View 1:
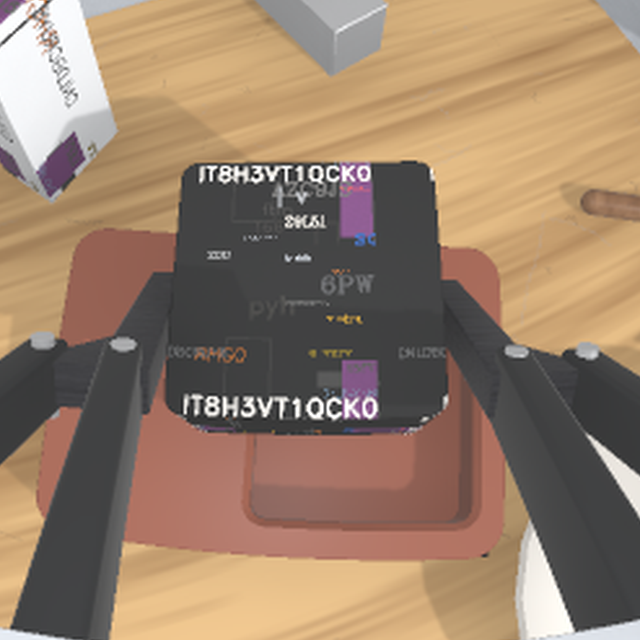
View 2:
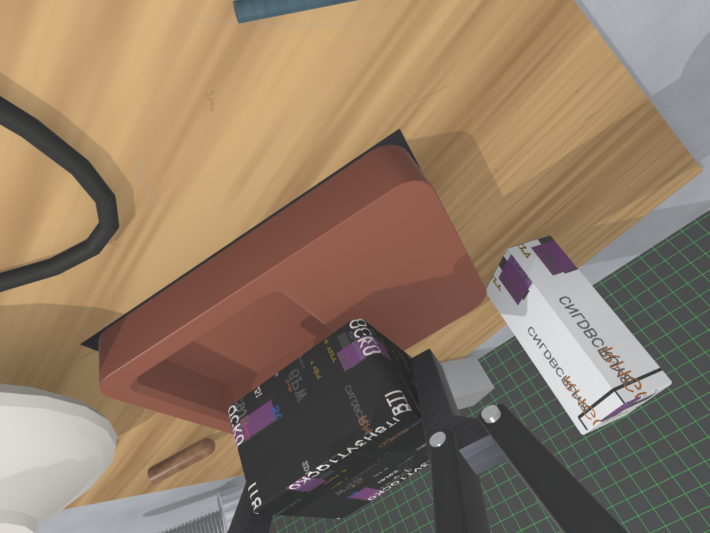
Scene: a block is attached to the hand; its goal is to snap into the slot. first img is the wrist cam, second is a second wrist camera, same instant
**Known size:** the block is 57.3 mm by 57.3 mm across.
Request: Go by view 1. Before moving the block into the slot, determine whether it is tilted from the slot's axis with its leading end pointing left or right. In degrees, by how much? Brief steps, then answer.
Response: Leading end at (308, 324)
30 mm back along its center line: (307, 289)
If it were straight, that would be at (314, 289)
The difference has a component of 7.2 px left
At about 4.64 px/mm, that's 7.2 / 4.64 = 1.6 mm
Its back end leans asin(1.6 / 30) = 3° that way, so its leading end points right
Answer: 3 degrees right
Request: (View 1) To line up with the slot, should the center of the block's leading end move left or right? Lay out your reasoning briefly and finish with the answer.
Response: Leading end at (308, 324), slot at (367, 414)
Gap along the axis ≈ 10.3 mm
Pushed straight in, it lands at (307, 333)
Its miss has a component of 57.7 px left
Scale that way ≈ 3.77 px/mm
Offset = 57.7 / 3.77 = 15.3 mm
Answer: Right
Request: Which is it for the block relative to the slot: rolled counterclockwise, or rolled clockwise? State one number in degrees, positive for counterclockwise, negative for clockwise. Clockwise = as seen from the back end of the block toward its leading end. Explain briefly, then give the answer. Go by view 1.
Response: Across its leading end, its midline runs from (197, 322) to (420, 322)
Matched to the slot, that would run from (198, 318) to (420, 326)
So it's rolled about 2° counterclockwise
Answer: 2
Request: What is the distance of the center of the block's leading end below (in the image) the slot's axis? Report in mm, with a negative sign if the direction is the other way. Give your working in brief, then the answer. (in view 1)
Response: Leading end at (308, 324), slot at (367, 414)
Gap along the axis ≈ 10.3 mm
Pushed straight in, it lands at (307, 333)
Its miss has a component of 82.7 px up in the image
Scale that way ≈ 3.66 px/mm
Offset = 82.7 / 3.66 = 22.6 mm
Answer: -22.6
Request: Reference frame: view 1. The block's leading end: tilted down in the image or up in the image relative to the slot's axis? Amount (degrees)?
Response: 0 degrees
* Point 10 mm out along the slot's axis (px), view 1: (372, 409)
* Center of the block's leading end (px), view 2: (331, 385)
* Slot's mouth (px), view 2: (256, 367)
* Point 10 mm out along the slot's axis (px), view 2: (262, 392)
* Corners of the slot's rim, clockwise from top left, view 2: (130, 386), (276, 292), (357, 352), (241, 422)
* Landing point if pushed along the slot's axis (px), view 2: (323, 362)
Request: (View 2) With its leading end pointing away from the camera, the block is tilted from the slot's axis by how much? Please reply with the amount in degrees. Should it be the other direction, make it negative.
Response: 1
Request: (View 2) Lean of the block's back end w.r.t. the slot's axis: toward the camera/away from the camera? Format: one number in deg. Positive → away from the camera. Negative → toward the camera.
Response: -1
